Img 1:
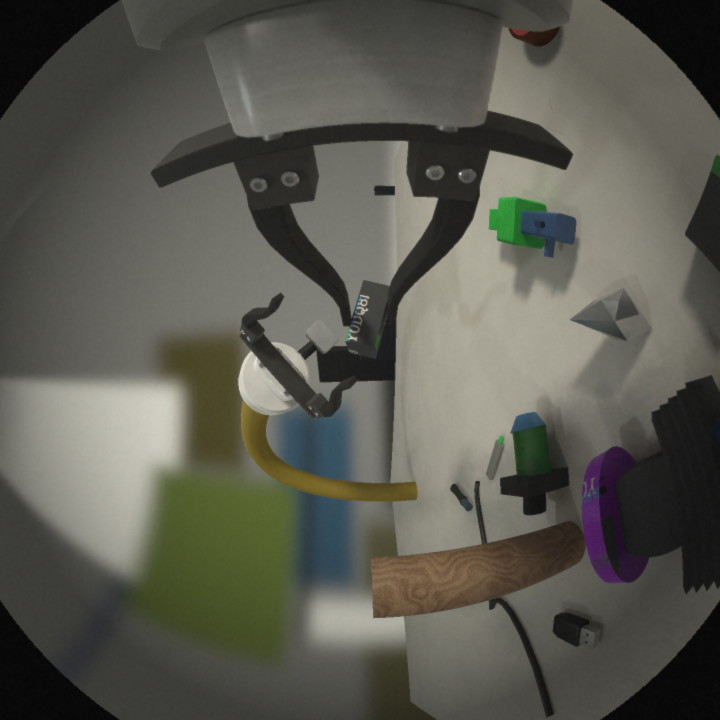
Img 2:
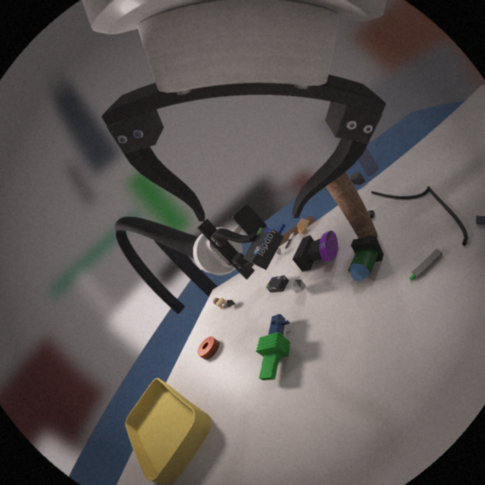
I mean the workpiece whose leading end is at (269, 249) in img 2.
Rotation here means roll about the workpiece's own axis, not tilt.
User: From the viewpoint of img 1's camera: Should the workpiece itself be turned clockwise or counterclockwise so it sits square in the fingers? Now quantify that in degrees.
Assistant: counterclockwise, 17°
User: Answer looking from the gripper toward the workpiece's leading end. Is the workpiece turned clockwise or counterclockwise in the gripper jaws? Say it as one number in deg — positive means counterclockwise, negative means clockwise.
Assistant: -17
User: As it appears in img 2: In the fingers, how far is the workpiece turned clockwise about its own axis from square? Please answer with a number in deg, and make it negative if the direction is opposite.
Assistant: -17
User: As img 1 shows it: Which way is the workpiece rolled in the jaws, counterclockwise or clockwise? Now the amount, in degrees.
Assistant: clockwise, 17°
